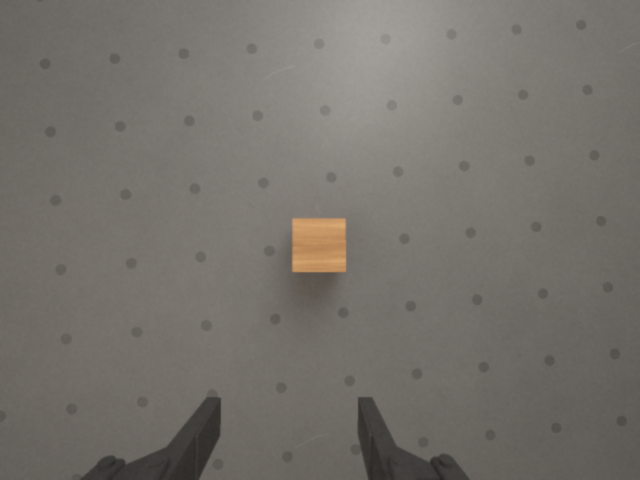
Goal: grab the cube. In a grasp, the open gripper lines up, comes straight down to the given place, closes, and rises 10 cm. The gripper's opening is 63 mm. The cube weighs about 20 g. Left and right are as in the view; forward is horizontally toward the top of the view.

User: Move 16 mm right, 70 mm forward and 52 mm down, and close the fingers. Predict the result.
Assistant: It's held firmly, and lifts cleanly.

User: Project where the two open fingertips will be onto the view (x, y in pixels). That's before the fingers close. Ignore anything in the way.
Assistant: [272, 258] and [369, 259]

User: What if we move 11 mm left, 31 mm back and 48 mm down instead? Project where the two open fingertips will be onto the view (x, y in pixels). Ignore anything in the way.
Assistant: [227, 419] and [328, 419]

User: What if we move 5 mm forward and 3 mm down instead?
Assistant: [223, 400] and [356, 400]
